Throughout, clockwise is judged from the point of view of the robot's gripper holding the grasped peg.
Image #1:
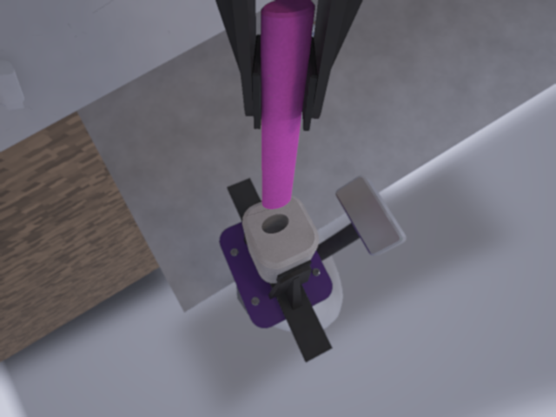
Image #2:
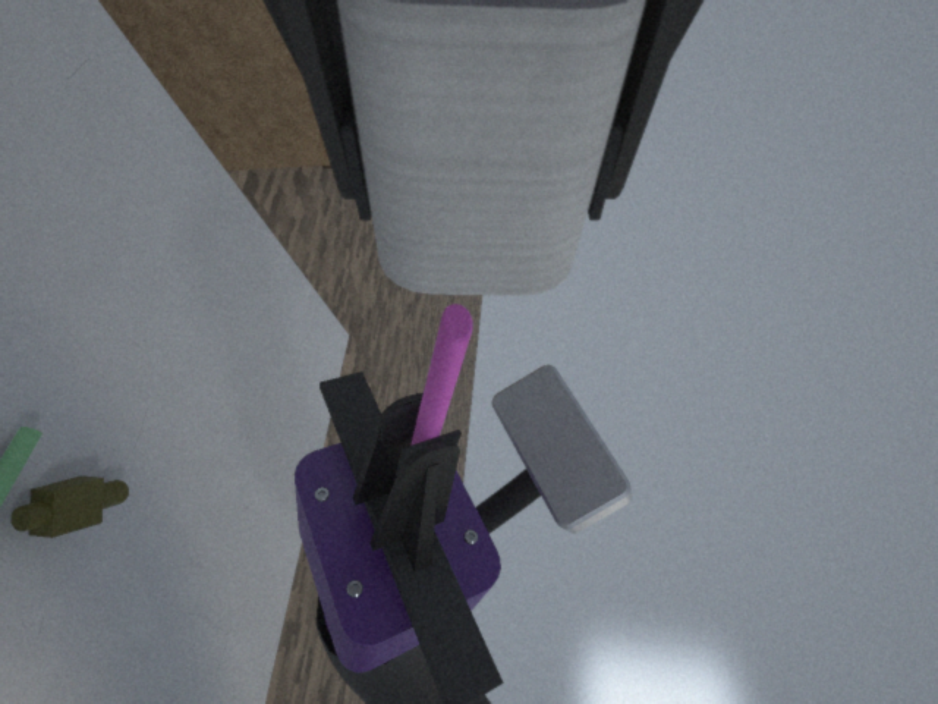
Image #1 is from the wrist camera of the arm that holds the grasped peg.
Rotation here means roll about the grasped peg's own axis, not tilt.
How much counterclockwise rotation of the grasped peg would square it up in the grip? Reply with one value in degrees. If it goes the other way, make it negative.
-27
